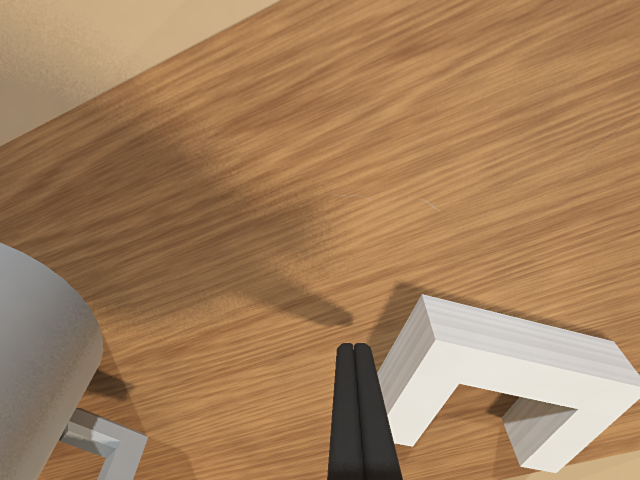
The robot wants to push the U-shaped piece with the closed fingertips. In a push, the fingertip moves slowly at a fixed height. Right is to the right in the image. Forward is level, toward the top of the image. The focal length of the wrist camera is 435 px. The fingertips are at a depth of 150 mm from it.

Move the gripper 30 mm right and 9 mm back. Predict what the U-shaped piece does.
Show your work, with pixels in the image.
The push goes from (353, 348) to (435, 366).
In the image, it goes mostly right.
The center of mass is at (501, 380).
The push's line passes through the center of mass.
Pushing right, through the center of mass, slides it with almost no turn.
Answer: It slides along with almost no turn.

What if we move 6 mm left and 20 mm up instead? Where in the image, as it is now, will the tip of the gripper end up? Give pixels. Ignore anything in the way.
(337, 396)

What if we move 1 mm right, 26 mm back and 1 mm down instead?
(353, 394)
